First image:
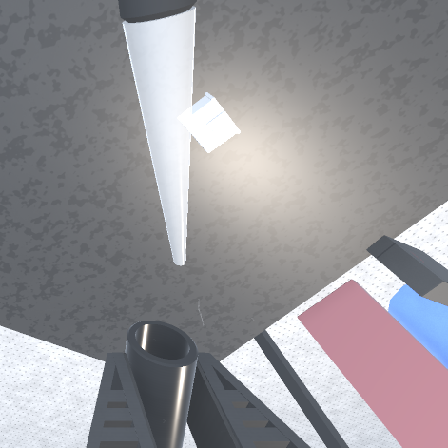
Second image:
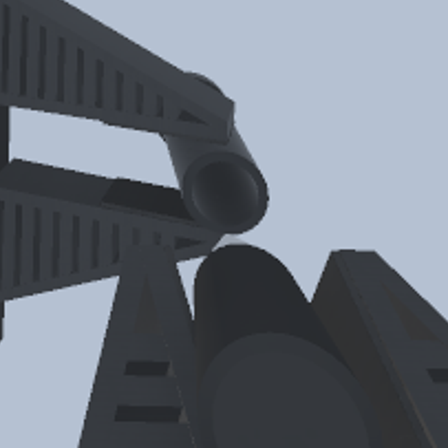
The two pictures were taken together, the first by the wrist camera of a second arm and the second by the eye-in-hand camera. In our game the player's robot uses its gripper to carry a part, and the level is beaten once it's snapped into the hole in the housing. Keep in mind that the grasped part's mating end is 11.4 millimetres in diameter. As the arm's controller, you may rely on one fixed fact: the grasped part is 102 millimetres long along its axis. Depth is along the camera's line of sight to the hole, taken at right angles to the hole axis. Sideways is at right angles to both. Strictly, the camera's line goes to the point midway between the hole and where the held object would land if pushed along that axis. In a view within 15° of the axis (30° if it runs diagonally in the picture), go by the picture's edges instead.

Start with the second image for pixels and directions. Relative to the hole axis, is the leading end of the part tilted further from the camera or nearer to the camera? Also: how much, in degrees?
16° further
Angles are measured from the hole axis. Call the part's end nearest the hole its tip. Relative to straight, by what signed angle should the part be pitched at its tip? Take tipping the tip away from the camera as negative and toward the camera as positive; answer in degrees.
+16°
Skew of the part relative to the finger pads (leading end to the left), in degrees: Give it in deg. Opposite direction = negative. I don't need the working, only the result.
-18
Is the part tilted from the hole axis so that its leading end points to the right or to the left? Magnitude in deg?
0°
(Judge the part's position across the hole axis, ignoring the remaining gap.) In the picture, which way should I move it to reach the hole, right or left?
right
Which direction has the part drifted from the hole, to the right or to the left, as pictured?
It has drifted to the left.
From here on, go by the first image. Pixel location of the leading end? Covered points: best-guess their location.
[179, 262]
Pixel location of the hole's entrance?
[161, 340]
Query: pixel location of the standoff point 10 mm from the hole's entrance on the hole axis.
[166, 304]
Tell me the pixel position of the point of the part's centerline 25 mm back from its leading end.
[170, 157]
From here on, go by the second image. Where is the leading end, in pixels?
[229, 241]
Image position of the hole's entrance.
[225, 193]
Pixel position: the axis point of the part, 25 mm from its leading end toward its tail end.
[236, 264]
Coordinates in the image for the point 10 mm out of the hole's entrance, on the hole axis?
[233, 213]
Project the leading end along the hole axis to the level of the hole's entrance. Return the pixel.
[210, 193]
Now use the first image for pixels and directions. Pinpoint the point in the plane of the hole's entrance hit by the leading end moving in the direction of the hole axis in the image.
[167, 348]
